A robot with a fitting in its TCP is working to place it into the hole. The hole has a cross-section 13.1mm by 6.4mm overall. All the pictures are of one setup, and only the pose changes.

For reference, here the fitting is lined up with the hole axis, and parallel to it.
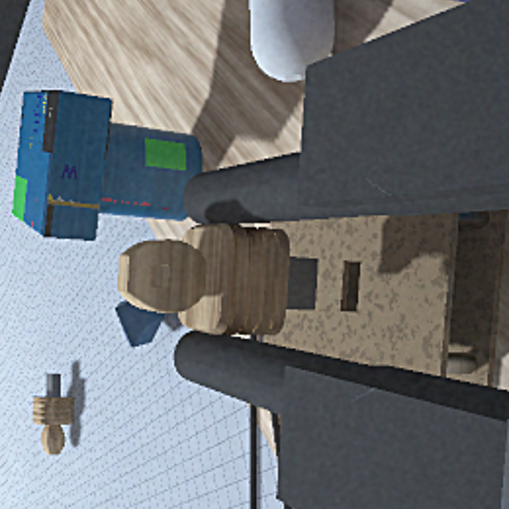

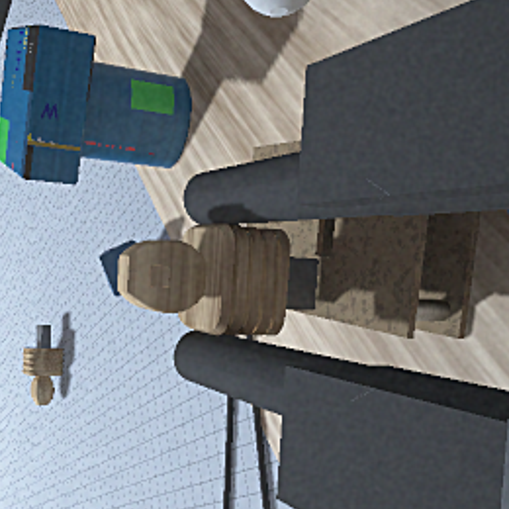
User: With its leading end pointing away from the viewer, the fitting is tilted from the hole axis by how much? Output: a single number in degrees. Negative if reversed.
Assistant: 1

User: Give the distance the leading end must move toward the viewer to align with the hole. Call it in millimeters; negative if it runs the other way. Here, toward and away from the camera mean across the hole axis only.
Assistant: 1

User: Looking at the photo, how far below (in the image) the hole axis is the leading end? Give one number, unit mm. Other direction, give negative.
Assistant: 14

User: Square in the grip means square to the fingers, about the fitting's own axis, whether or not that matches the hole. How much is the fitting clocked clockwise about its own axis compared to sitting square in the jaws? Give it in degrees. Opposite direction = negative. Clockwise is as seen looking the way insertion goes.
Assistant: 1

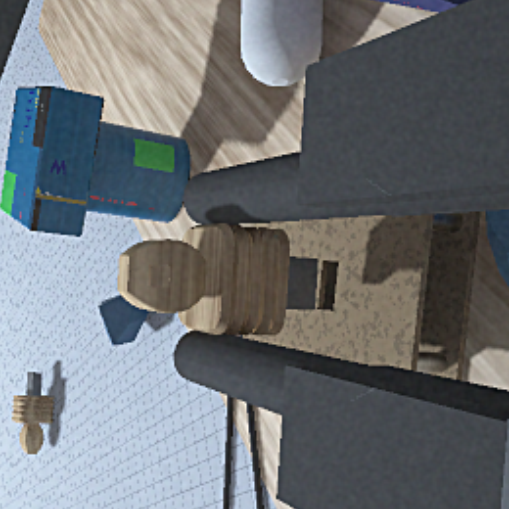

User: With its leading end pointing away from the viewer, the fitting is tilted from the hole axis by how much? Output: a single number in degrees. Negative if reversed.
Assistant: -1

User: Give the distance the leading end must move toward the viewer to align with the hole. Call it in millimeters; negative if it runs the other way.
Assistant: -5

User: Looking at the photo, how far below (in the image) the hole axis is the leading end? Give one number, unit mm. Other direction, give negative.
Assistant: 0

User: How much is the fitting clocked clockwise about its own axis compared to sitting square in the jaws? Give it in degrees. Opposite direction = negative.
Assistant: 0

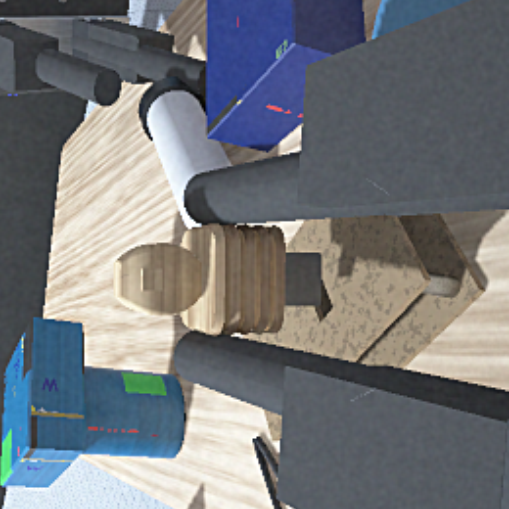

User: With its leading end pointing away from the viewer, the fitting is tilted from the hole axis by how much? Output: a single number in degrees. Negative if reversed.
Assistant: -1

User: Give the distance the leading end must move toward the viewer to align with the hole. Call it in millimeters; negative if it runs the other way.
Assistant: -8

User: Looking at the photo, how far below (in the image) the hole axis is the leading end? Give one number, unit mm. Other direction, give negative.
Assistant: -4

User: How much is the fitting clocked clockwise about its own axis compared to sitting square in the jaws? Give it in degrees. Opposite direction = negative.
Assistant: 0
